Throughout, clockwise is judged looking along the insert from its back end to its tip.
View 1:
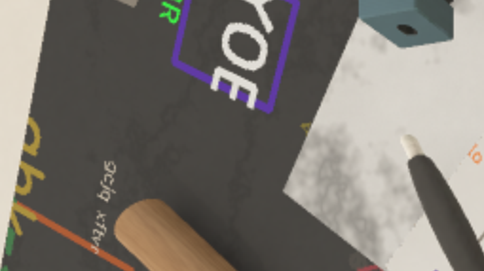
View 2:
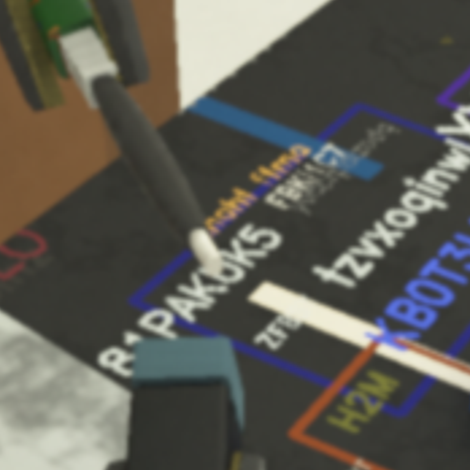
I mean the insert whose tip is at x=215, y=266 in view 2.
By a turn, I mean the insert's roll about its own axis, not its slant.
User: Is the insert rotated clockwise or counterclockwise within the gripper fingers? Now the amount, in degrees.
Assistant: 21° counterclockwise
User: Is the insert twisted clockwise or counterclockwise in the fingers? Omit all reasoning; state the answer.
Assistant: counterclockwise
